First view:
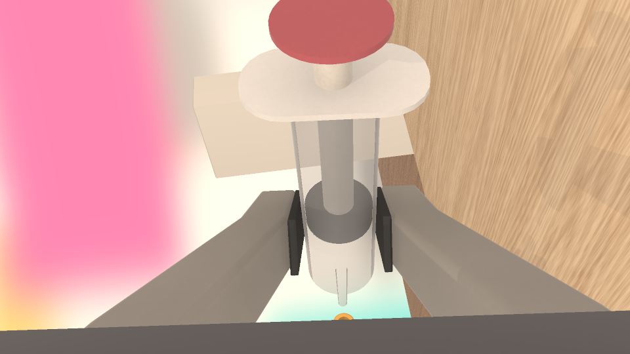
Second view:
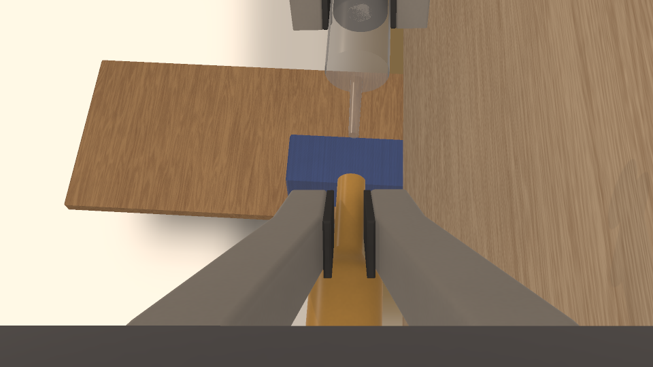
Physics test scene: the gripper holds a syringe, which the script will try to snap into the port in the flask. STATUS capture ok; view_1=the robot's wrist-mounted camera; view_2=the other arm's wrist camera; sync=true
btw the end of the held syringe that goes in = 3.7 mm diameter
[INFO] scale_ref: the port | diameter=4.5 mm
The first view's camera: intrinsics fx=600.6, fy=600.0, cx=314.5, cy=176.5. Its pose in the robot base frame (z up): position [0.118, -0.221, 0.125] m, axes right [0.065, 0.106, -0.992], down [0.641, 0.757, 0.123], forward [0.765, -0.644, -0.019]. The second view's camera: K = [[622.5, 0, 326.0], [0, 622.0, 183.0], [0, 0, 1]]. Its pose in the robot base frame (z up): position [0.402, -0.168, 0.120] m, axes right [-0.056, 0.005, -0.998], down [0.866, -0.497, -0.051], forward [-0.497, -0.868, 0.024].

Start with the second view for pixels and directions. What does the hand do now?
It's lined up and straight, so guide it straight in.
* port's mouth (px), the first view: [343, 322]
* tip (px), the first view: [342, 302]
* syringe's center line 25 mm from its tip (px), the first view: [341, 262]
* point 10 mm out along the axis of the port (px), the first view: [343, 309]
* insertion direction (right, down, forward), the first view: [0.06, 0.64, 0.76]
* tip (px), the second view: [353, 135]
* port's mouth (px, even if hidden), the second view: [351, 179]
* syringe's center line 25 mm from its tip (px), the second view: [357, 69]
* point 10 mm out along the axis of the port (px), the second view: [353, 149]
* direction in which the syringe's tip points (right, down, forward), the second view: [-0.07, 0.87, -0.50]
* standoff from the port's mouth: 15.0 mm
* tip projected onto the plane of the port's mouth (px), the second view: [351, 179]
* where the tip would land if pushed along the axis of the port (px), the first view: [343, 322]
